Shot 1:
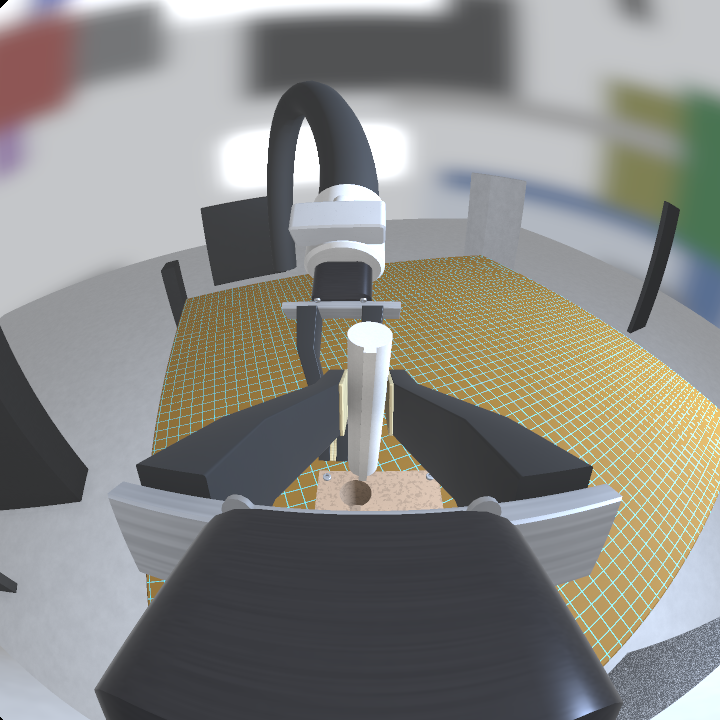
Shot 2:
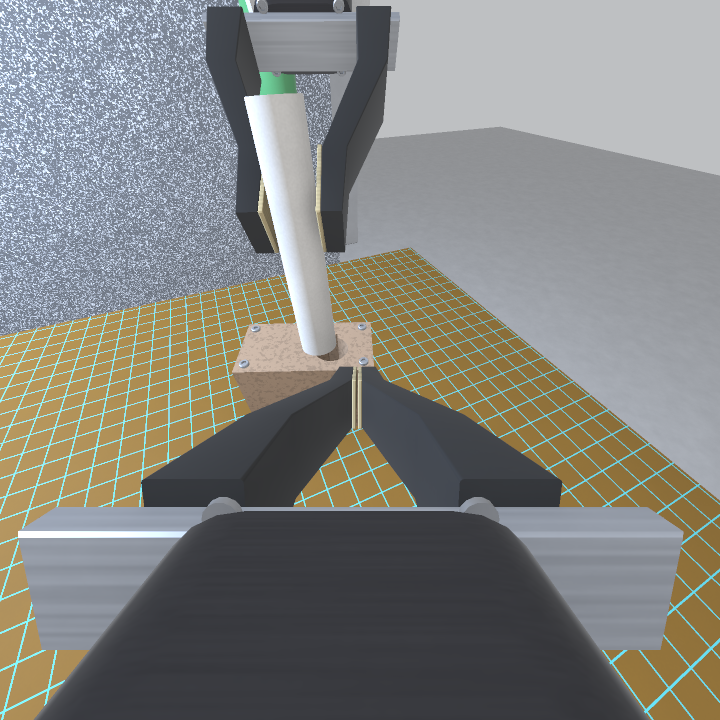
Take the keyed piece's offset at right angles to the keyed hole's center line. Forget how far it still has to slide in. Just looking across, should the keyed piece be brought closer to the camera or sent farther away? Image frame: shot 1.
closer
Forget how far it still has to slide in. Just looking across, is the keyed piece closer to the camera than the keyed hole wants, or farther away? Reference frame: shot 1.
farther away
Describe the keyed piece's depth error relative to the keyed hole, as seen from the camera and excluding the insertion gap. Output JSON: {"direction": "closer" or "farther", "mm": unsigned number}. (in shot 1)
{"direction": "farther", "mm": 11.6}
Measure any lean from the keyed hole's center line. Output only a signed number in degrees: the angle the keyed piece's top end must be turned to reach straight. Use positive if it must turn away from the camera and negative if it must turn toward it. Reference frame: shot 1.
5
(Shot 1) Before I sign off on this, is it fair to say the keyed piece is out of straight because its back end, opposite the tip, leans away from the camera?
No
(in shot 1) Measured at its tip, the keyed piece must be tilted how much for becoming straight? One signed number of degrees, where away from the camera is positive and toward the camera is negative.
-5°
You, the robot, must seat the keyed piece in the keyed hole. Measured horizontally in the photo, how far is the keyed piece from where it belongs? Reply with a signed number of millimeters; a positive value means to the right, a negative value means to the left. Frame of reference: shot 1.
+5.2 mm
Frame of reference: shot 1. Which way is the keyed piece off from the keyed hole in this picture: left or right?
right
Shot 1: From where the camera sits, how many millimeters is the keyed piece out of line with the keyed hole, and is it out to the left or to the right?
5.2 mm, to the right
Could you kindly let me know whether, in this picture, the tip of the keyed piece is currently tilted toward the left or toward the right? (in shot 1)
The tip is tilted toward the left.
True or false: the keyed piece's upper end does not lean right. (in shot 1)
false
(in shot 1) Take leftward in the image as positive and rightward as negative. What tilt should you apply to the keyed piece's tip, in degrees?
-2°
